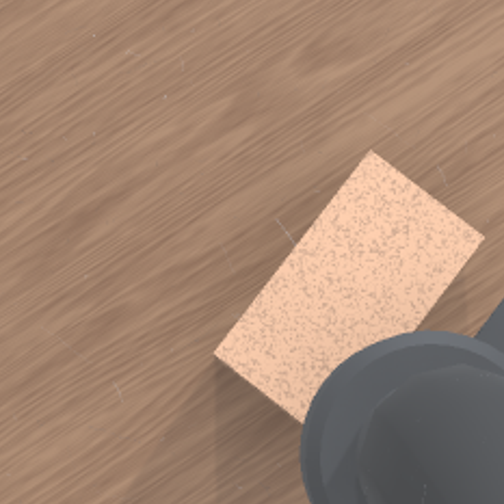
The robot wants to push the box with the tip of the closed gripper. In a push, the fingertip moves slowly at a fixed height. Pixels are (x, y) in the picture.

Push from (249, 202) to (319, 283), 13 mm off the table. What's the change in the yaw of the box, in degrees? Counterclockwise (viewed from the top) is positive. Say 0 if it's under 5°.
0
